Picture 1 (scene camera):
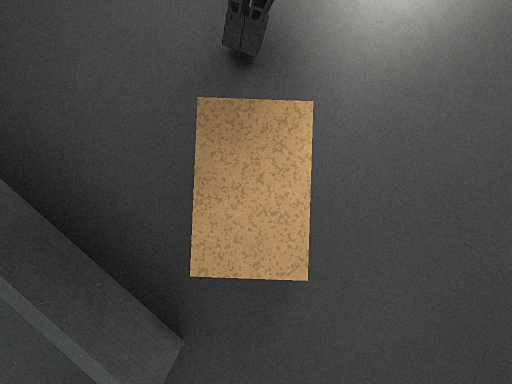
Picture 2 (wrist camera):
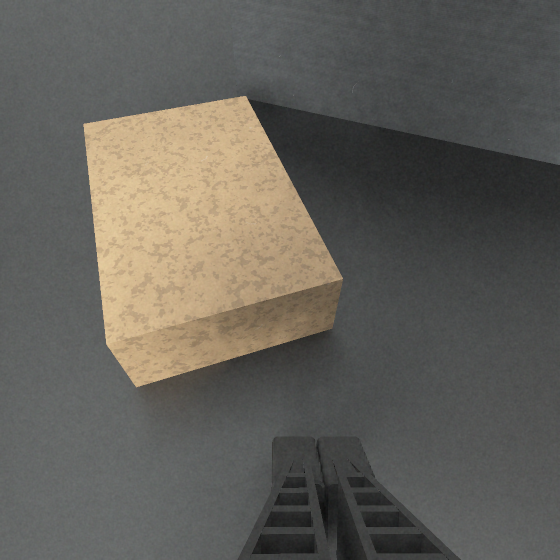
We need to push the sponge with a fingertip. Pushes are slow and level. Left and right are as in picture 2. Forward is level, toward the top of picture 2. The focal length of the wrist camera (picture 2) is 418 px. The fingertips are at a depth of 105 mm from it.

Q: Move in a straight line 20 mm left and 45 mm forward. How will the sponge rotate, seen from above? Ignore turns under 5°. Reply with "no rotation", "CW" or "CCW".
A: no rotation

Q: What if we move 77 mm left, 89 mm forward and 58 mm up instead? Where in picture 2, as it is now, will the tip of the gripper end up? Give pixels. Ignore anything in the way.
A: [22, 52]

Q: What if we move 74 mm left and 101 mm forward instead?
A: [115, 189]

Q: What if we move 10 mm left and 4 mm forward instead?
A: [276, 450]
